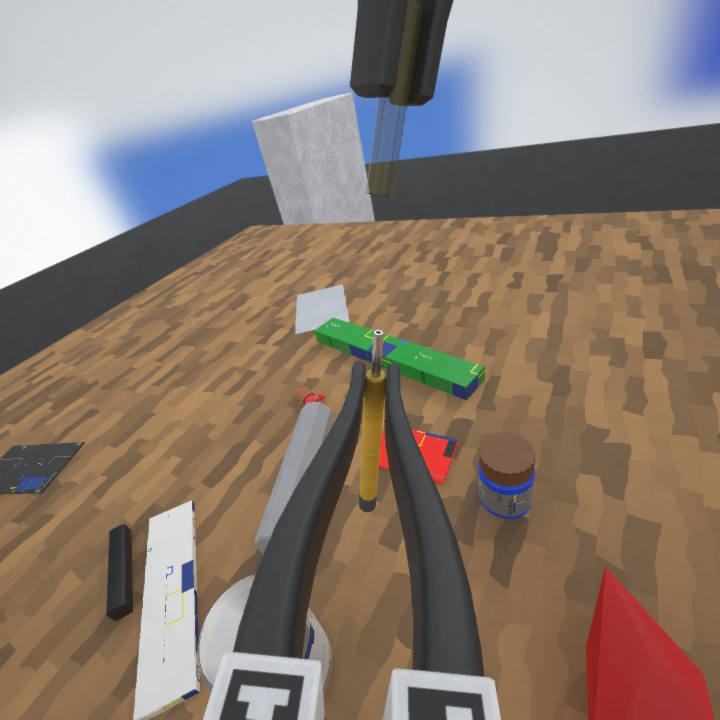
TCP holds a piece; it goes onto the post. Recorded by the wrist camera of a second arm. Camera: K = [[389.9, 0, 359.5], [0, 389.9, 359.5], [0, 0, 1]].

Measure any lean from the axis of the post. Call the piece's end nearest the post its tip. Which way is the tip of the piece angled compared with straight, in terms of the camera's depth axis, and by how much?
Toward the camera, 9°

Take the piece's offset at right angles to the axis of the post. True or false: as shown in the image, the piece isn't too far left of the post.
False

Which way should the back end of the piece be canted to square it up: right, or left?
It should be canted left.

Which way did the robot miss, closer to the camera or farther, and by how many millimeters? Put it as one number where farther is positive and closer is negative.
+4.2 mm

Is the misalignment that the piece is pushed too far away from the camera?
Yes
